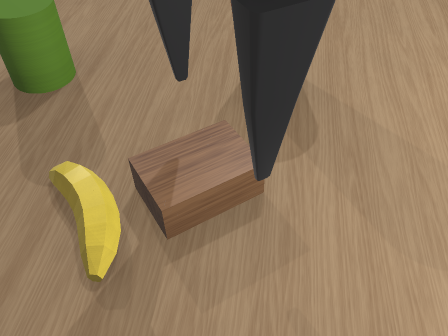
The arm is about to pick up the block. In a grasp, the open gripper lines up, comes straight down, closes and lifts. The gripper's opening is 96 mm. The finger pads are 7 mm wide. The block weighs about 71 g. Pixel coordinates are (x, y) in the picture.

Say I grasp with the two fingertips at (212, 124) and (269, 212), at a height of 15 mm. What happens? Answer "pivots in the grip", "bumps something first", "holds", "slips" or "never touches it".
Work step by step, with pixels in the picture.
Way in: clear.
The fingers overlap it by 15 mm from their tips.
Width at the pads: 52 mm
Once gripped, the pads press on it head-on.
Weight: about 71 g
Center of mass: (198, 175), 30 mm horizontally from the middle of where it's gripped
The pads can hold that.
Answer: holds
